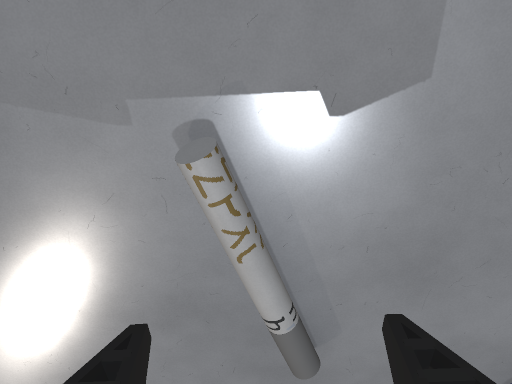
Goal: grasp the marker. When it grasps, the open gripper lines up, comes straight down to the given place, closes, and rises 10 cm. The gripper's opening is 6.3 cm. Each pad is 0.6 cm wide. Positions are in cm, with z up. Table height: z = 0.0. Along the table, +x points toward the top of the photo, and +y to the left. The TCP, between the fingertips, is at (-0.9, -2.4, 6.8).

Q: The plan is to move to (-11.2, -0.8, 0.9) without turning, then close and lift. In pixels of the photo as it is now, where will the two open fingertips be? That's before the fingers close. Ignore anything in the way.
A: (167, 361) and (290, 356)

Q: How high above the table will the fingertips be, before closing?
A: 0.9 cm

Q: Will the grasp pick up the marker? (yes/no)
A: no
